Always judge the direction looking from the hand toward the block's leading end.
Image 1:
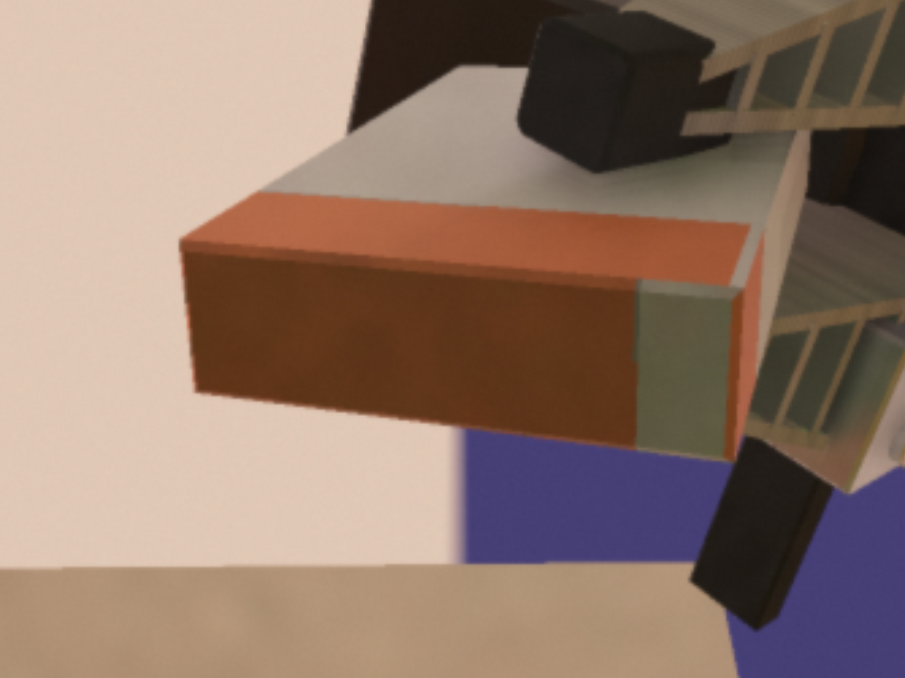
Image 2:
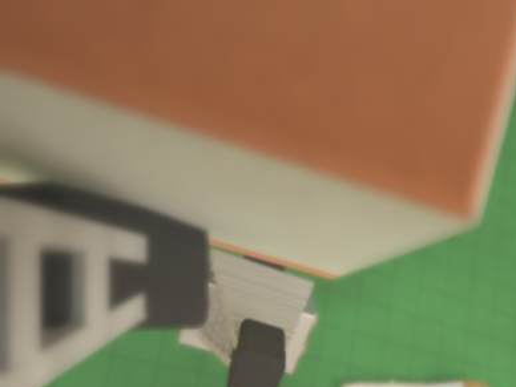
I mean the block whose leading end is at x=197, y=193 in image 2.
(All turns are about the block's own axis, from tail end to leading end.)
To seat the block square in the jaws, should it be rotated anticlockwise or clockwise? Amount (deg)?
15° anticlockwise
